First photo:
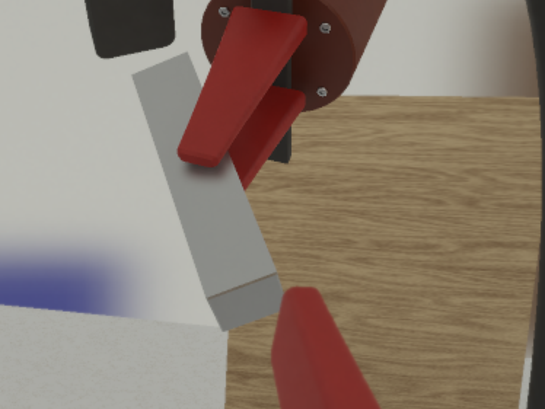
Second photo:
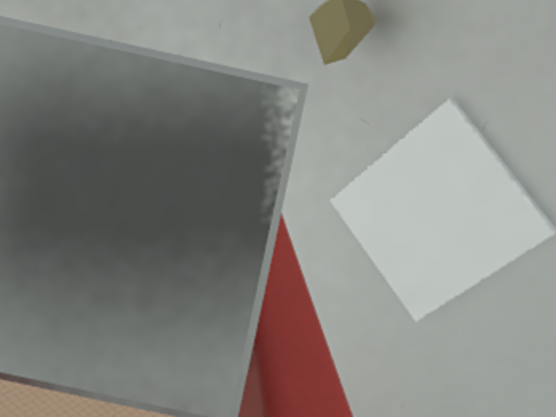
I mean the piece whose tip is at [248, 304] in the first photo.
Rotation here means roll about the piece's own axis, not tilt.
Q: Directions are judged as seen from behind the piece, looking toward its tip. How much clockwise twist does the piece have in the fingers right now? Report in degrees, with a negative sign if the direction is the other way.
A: +10

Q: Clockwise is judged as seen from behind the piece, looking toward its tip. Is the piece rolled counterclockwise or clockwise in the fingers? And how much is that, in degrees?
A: 10 deg clockwise

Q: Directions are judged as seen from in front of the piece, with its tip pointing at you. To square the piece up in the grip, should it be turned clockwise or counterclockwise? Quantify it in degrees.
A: 10 deg clockwise
